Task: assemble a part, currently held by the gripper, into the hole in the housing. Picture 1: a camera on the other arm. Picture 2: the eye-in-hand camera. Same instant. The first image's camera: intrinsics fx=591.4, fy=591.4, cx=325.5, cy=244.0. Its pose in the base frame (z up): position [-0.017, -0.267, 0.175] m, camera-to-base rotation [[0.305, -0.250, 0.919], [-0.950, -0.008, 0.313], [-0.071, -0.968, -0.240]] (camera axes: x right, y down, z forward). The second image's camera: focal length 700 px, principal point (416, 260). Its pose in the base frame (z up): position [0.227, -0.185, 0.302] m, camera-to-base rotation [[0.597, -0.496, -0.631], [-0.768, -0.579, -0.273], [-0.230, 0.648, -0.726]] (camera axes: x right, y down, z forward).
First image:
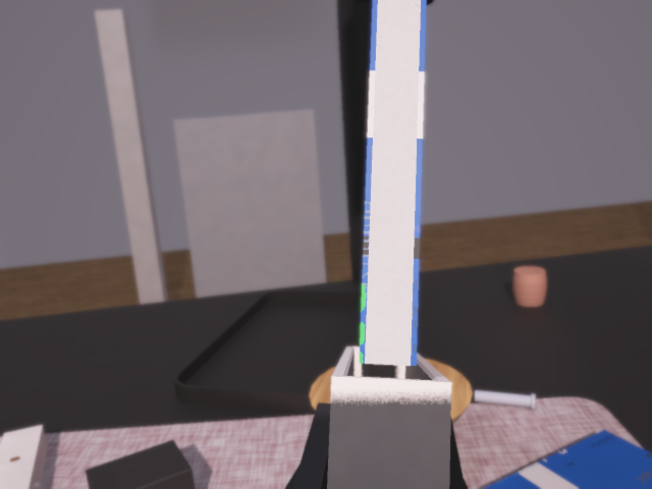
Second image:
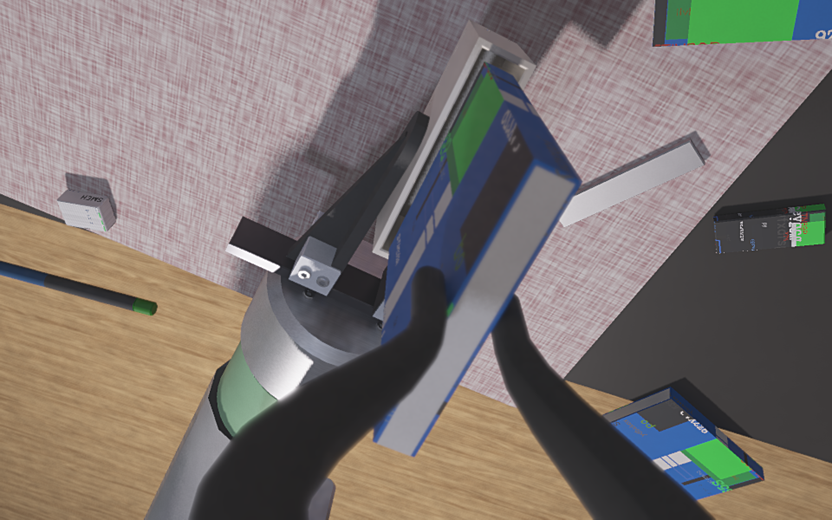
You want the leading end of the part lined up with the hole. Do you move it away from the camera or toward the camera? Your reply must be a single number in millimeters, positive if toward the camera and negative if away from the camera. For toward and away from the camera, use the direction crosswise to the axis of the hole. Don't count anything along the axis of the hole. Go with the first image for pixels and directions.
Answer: 0
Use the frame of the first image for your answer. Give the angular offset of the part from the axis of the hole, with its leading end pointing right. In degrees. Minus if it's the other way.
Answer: 0
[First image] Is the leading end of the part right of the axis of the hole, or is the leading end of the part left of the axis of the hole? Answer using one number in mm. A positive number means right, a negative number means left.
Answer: 0
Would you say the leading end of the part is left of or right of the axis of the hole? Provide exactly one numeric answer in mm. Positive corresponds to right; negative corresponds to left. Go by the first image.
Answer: 0
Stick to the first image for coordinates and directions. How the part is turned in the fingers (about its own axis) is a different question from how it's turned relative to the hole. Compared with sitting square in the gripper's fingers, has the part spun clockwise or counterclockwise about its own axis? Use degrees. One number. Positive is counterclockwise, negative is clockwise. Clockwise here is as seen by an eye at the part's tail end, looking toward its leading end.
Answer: -6
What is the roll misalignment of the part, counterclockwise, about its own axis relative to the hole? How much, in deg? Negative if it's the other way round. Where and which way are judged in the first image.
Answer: 0
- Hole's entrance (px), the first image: (383, 359)
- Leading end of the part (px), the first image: (382, 350)
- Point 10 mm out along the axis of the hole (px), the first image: (385, 315)
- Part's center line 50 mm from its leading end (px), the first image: (389, 138)
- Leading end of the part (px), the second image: (447, 167)
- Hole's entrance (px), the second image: (449, 164)
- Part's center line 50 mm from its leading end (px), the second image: (455, 227)
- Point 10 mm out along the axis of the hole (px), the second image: (450, 174)
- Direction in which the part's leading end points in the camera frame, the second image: [0.00, -0.43, 0.90]
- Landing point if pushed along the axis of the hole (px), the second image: (447, 165)
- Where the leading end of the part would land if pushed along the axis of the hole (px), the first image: (381, 359)
